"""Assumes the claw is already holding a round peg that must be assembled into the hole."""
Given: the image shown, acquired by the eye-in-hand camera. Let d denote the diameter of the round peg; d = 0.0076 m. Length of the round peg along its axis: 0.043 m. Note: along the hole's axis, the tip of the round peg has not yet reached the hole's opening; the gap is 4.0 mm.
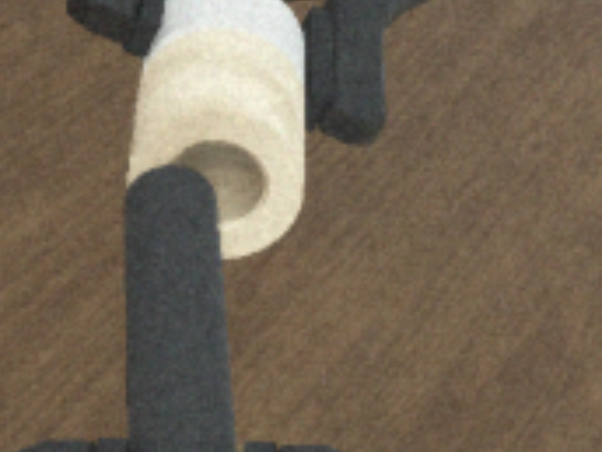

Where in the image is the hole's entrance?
(215, 186)
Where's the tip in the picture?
(170, 198)
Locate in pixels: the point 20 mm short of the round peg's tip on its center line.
(177, 345)
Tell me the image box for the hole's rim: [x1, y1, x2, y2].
[167, 144, 263, 226]
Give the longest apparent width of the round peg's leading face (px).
71
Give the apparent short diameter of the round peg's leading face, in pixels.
59
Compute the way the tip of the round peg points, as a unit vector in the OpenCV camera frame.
[-0.08, -0.59, 0.80]
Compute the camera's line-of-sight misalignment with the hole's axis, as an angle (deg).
32
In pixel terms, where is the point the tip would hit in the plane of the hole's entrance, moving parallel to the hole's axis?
(172, 172)
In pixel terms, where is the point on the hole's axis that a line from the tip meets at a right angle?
(213, 212)
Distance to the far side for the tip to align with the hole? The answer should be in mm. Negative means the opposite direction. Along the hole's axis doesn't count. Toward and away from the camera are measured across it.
1.0
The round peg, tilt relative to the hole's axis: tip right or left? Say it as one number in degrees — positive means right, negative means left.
-4
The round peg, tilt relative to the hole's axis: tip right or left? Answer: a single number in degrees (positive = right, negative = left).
-4
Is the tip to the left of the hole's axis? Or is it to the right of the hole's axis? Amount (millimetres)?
3.6 mm left
